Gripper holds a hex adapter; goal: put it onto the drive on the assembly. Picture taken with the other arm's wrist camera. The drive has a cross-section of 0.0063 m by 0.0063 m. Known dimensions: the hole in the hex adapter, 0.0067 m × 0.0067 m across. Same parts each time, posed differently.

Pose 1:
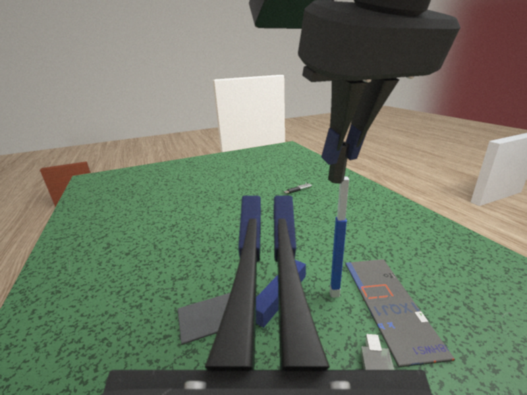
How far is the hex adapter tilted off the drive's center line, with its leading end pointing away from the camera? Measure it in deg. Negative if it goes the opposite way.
6.2
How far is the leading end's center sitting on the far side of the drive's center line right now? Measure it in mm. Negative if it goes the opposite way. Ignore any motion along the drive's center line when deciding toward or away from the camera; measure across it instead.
-7
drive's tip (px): [344, 178]
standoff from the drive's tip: 1 mm

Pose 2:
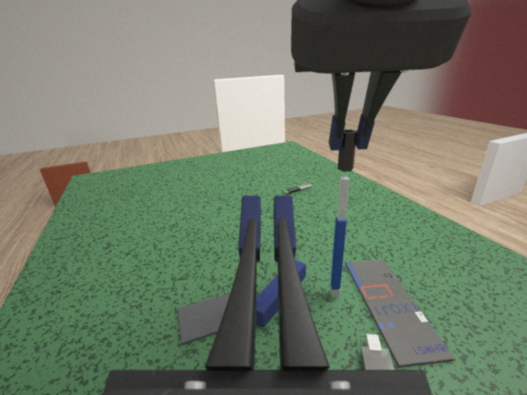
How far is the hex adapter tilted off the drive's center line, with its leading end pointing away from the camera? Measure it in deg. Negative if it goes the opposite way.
0.0
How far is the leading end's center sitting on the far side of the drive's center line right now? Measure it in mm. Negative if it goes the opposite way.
0
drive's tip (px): [344, 178]
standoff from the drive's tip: 8 mm

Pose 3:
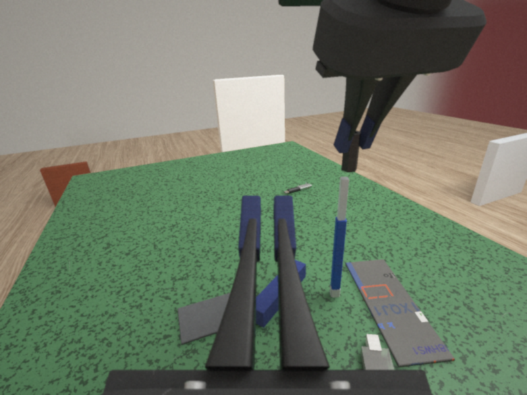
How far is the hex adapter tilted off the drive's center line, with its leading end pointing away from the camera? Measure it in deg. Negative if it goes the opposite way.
2.3
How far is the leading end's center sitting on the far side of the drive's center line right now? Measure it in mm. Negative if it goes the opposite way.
2
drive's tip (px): [344, 178]
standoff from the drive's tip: 7 mm

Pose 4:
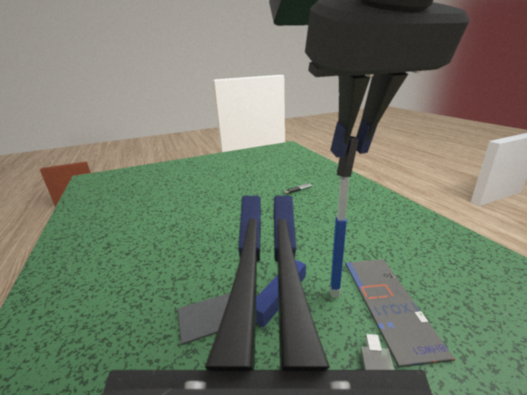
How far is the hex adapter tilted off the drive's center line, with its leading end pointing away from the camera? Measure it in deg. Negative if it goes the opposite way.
-2.0
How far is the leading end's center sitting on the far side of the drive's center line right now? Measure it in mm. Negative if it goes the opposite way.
-1
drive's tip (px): [344, 178]
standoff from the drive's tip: 3 mm

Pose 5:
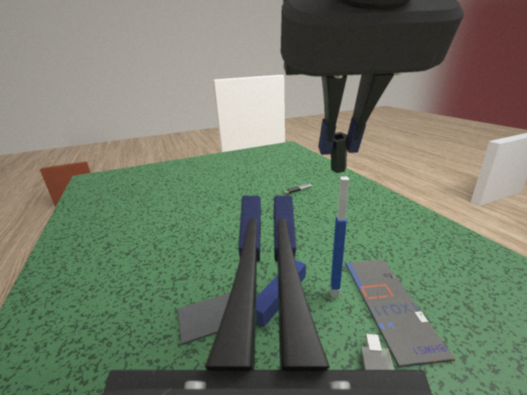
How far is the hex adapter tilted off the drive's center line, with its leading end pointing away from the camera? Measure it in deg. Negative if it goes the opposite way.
21.0
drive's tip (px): [344, 178]
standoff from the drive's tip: 9 mm

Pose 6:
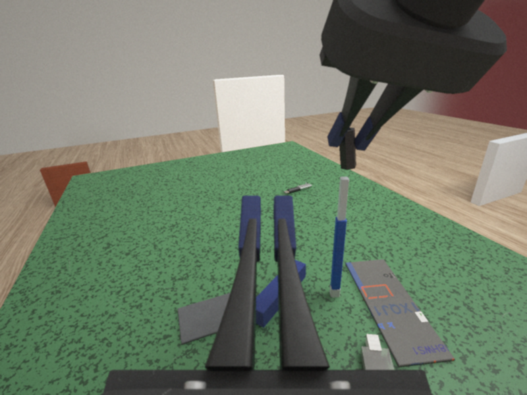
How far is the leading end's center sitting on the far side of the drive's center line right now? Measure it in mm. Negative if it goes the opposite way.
1
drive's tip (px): [344, 178]
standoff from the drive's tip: 10 mm

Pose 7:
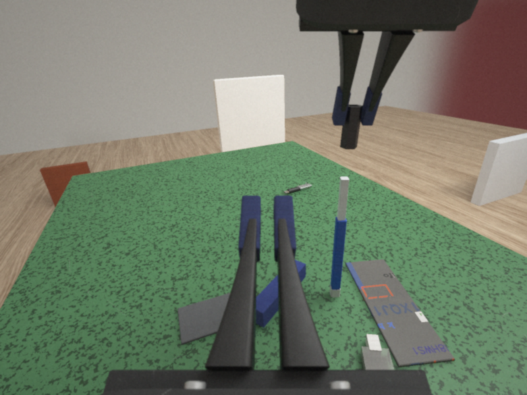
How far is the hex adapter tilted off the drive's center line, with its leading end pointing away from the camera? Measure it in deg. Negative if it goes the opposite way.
0.0
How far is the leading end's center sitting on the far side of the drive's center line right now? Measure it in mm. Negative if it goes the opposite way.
-4
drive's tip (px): [344, 178]
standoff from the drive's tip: 28 mm

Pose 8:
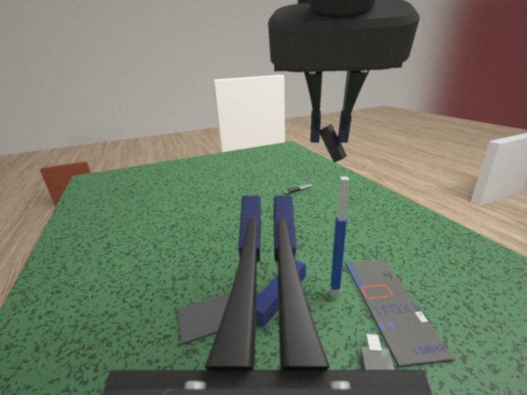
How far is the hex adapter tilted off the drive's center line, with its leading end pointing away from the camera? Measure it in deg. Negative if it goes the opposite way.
-10.5
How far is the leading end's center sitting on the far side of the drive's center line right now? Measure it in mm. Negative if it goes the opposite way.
21
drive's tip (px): [344, 178]
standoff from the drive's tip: 9 mm
